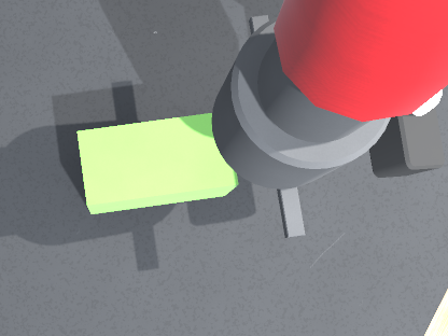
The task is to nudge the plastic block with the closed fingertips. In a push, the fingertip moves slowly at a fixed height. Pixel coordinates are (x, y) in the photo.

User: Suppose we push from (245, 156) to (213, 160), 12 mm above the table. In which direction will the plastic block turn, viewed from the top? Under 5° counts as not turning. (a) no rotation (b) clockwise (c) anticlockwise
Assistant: a
